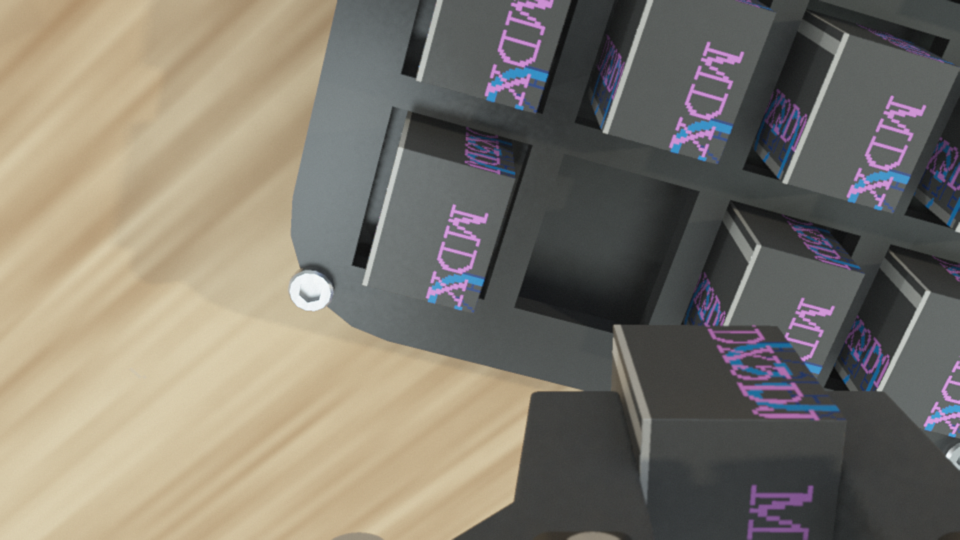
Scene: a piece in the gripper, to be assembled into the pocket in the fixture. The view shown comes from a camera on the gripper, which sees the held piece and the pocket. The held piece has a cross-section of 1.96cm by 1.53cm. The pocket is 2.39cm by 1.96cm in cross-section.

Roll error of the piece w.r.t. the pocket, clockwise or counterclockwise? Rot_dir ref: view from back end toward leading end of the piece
counterclockwise

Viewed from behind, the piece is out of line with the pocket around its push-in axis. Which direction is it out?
Counterclockwise

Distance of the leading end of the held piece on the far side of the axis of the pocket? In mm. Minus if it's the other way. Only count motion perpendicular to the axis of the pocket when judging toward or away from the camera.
-1.3

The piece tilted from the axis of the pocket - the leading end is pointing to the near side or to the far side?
far side

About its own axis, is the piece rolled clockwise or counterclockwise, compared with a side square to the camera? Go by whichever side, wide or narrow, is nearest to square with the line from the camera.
clockwise

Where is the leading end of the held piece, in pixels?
(689, 420)

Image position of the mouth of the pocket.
(604, 250)

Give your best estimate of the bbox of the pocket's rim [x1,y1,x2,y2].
[513, 153, 700, 341]

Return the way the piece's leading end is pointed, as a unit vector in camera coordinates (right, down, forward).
[0.02, -0.29, 0.96]

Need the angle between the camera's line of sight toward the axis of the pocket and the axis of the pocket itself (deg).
23°

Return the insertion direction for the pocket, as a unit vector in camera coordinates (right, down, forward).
[0.00, -0.39, 0.92]

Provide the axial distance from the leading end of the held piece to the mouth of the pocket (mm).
49.8 mm

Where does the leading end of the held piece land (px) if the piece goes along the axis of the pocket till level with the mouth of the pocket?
(624, 235)
